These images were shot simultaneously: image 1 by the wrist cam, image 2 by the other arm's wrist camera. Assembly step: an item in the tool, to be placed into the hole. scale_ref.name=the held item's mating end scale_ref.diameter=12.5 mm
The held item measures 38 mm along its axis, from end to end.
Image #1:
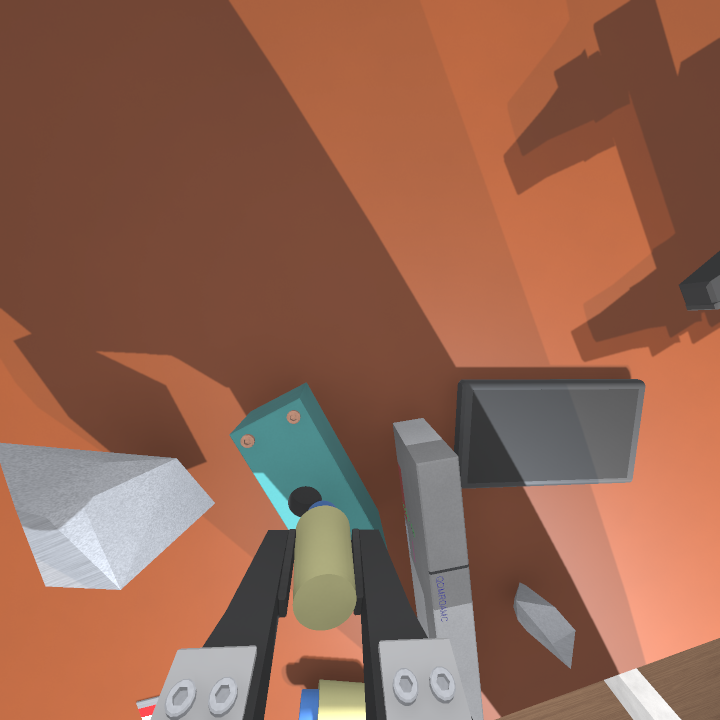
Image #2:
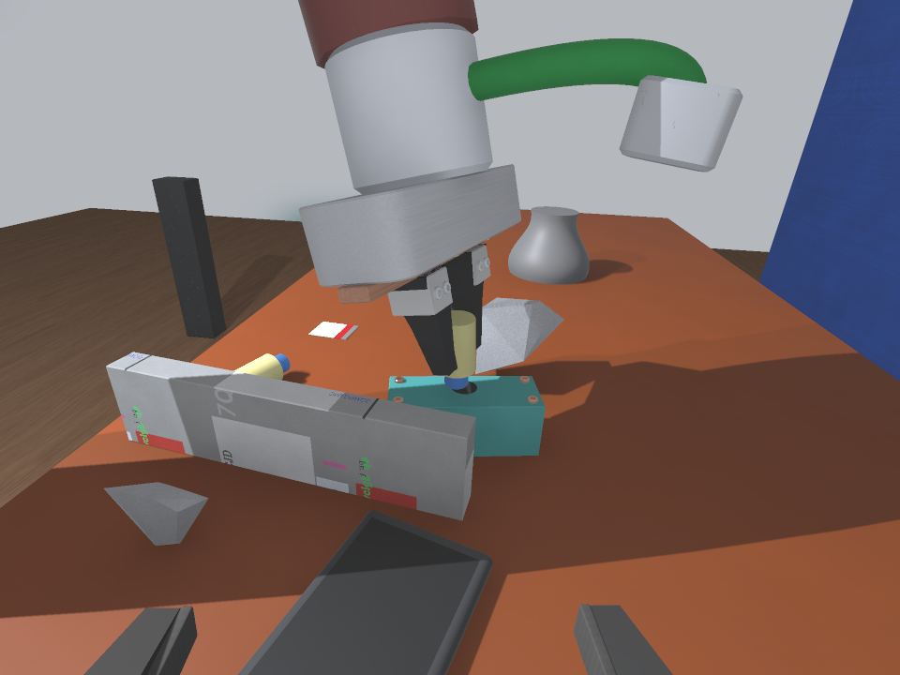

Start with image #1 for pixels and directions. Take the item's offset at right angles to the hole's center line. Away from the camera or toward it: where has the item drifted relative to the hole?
Away from it

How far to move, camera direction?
1 mm toward the camera.

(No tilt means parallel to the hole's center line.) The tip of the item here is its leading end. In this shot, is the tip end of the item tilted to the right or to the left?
It's tilted to the left.

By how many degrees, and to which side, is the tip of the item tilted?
3° to the left

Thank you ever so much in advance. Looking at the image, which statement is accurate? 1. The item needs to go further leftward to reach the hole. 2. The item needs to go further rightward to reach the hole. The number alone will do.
1

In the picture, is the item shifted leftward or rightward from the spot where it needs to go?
It's shifted rightward.
